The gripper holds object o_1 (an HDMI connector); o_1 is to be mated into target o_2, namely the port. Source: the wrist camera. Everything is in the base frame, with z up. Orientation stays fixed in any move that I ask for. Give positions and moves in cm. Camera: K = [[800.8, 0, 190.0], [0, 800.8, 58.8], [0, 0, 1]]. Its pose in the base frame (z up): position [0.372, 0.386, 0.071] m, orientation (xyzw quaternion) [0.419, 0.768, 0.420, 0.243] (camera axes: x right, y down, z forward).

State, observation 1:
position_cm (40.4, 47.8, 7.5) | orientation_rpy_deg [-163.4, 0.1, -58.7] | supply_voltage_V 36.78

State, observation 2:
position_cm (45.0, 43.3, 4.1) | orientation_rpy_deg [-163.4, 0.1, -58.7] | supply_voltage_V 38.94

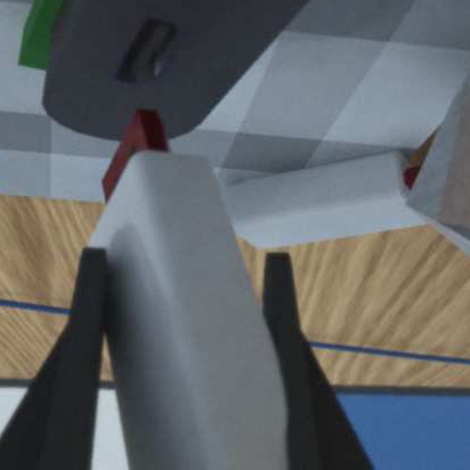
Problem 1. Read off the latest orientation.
[-163.4, 0.1, -58.7]
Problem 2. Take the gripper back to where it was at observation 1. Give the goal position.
(40.4, 47.8, 7.5)
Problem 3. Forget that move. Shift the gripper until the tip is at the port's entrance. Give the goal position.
(43.9, 42.9, 3.4)
